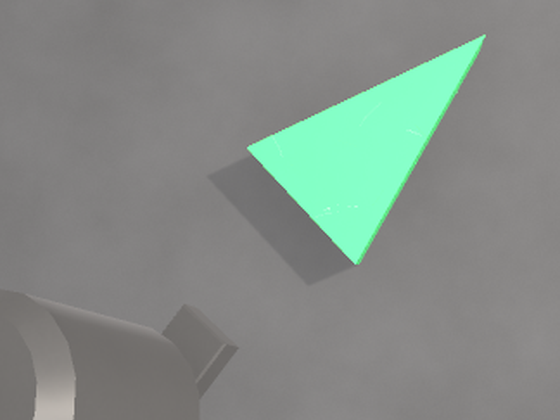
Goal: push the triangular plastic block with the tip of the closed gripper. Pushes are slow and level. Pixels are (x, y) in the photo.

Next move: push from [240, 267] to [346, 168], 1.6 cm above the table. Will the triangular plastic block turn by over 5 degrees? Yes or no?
No
